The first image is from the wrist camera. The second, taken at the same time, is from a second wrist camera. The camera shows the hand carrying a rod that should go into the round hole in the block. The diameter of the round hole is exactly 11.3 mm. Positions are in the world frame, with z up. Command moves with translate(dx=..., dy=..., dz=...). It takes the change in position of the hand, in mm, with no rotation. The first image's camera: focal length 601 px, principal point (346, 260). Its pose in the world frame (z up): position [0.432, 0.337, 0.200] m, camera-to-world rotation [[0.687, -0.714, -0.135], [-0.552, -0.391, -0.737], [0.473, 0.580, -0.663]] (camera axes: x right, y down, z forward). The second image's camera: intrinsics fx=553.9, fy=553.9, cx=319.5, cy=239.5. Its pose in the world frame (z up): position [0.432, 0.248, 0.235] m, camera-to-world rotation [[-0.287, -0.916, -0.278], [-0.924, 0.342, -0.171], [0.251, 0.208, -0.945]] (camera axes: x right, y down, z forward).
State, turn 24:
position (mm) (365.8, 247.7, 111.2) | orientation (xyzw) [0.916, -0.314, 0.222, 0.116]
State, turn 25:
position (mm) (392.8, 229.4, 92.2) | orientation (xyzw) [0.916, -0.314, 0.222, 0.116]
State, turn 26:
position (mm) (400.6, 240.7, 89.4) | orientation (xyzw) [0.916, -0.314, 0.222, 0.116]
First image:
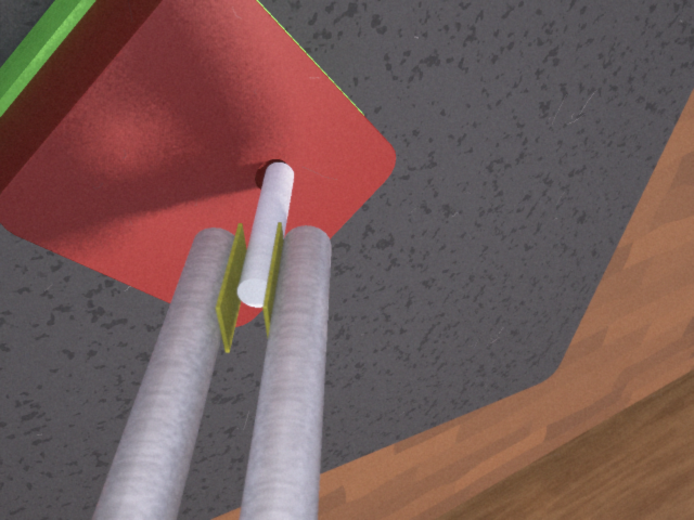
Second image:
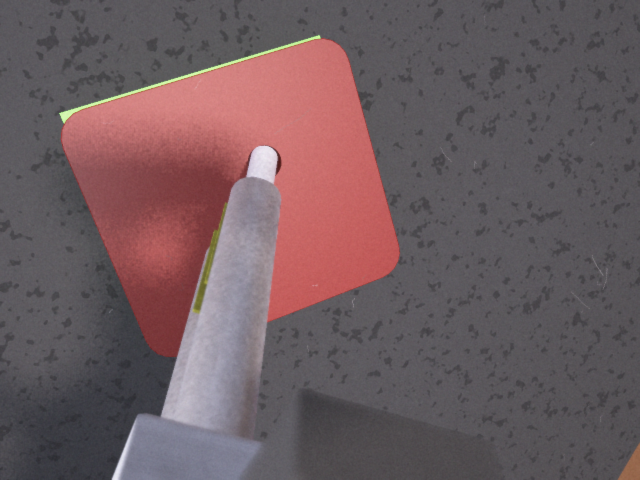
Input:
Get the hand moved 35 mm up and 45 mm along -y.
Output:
translate(dx=0.0, dy=-45.0, dz=35.0)
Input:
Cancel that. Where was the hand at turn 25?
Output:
(392.8, 229.4, 92.2)
